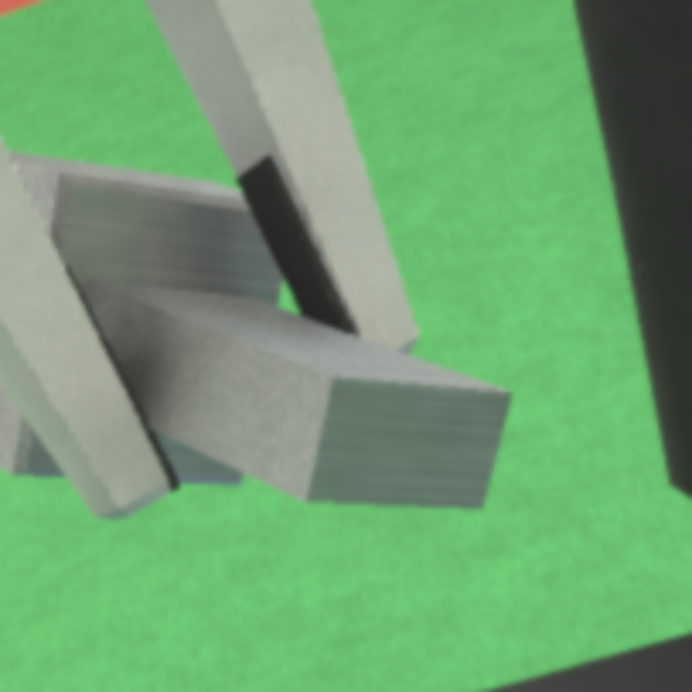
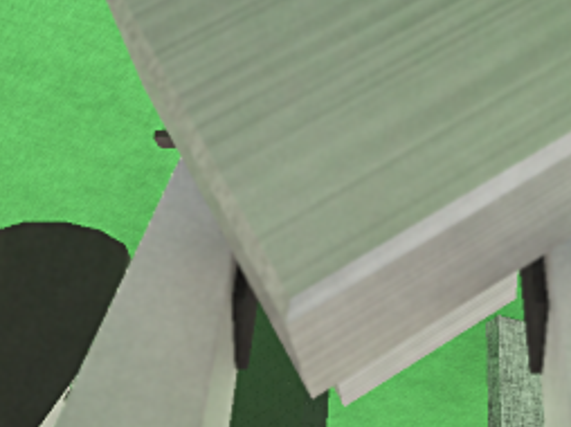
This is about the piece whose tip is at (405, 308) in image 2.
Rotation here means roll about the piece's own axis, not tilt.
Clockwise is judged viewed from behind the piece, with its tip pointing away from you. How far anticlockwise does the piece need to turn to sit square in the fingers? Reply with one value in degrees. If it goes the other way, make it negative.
-32
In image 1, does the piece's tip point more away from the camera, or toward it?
toward
